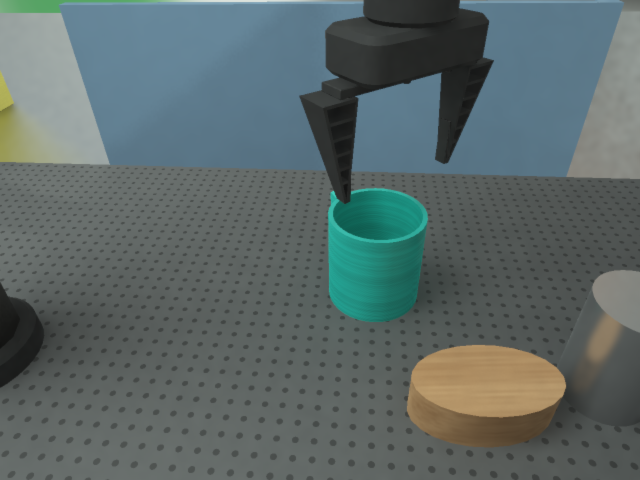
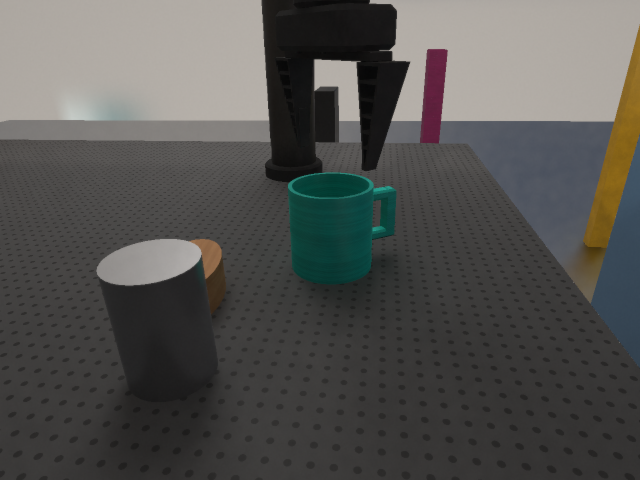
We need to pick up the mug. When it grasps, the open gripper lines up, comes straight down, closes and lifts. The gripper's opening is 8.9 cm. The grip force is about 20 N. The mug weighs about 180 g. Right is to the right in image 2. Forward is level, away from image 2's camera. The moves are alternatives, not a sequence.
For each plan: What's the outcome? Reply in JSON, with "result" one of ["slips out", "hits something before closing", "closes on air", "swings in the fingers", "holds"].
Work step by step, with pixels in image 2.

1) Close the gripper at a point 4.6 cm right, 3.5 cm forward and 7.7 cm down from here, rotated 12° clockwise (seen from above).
Open fingertips: [360, 210] and [403, 244]
Their height above the table: 2.8 cm
Way in: clear.
The fingers overlap it by 3.8 cm from their tips.
Width at the pads: 1.2 cm
Once gripped, the pads press on it head-on.
Weight: about 180 g
Center of mass: [337, 230], 4.9 cm horizontally from the middle of where it's gripped
The pads can hold that.
Answer: {"result": "holds"}

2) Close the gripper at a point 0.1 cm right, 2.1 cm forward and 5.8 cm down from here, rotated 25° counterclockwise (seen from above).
Open fingertips: [294, 204] and [377, 222]
Their height above the table: 4.8 cm
Way in: clear.
The fingers overlap it by 3.0 cm from their tips.
Width at the pads: 7.2 cm
Once gripped, the pads press on it about 10° from head-on.
Weight: about 180 g
Center of mass: [337, 230], 0.4 cm horizontally from the middle of where it's gripped
The pads can hold that.
Answer: {"result": "holds"}

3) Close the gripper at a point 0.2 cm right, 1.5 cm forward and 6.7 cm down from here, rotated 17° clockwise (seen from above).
Open fingertips: [322, 207] and [350, 244]
Their height above the table: 3.9 cm
Way in: clear.
The fingers overlap it by 3.9 cm from their tips.
Width at the pads: 7.3 cm
Once gripped, the pads press on it about 5° from head-on.
Weight: about 180 g
Center of mass: [337, 230], 0.4 cm horizontally from the middle of where it's gripped
The pads can hold that.
Answer: {"result": "holds"}

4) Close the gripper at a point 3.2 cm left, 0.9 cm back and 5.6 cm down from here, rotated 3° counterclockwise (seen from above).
Open fingertips: [270, 210] and [326, 243]
Their height above the table: 5.0 cm
Way in: clear.
The fingers overlap it by 2.9 cm from their tips.
They meet a corner or a slope.
That's too steep for friction to hold.
Answer: {"result": "slips out"}

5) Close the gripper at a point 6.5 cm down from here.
Open fingertips: [307, 214] and [364, 247]
Their height above the table: 4.1 cm
Way in: a finger hits the mug at [301, 177].
Answer: {"result": "hits something before closing"}
